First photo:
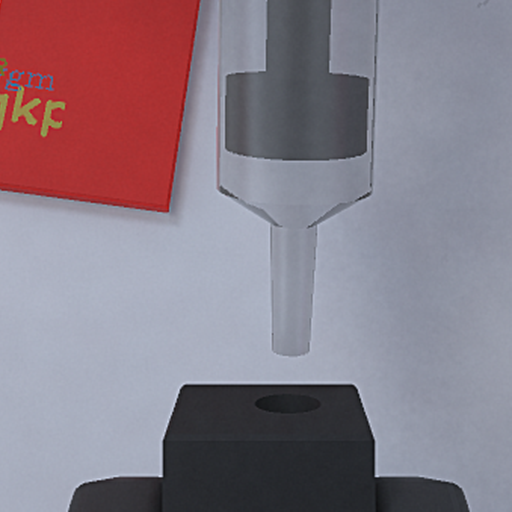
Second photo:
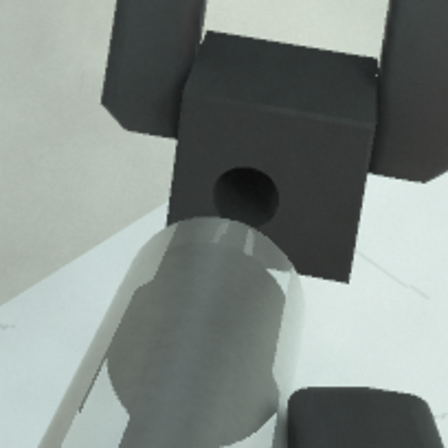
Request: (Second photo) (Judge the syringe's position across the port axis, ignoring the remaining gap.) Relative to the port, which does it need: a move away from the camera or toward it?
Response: toward
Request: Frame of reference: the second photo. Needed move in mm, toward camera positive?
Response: 1.9 mm
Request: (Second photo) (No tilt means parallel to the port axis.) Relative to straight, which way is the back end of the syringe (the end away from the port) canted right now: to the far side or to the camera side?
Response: Camera side
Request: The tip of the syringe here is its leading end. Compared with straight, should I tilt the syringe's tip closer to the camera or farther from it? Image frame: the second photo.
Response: Closer to the camera.
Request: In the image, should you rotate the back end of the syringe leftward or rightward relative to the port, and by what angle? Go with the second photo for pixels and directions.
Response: Rightward, 2°
